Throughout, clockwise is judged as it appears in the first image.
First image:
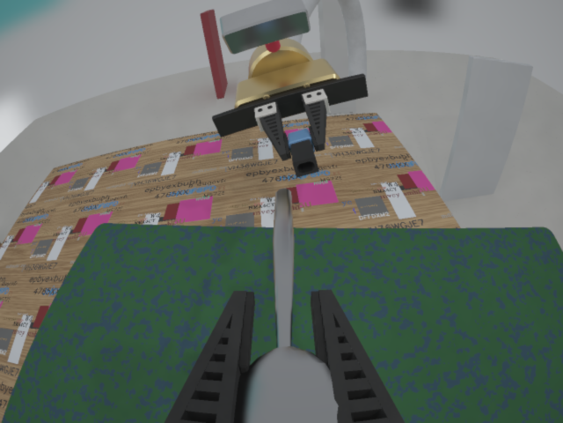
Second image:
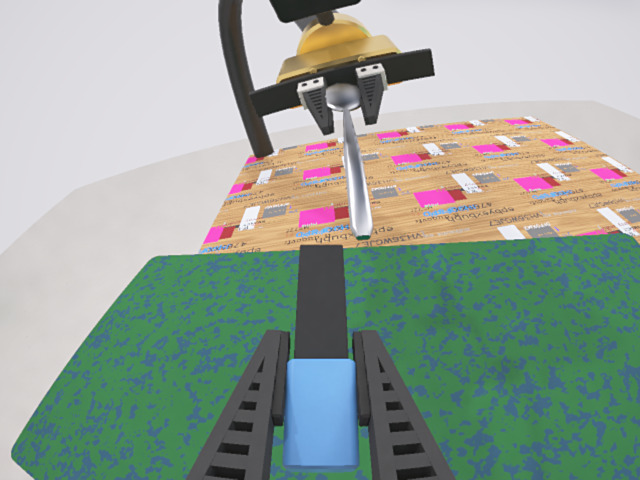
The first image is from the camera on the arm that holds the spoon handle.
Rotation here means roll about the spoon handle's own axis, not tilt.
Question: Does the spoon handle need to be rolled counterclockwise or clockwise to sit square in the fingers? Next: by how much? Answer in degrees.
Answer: clockwise, 11°

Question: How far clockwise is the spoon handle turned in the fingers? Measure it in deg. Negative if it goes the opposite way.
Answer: -11
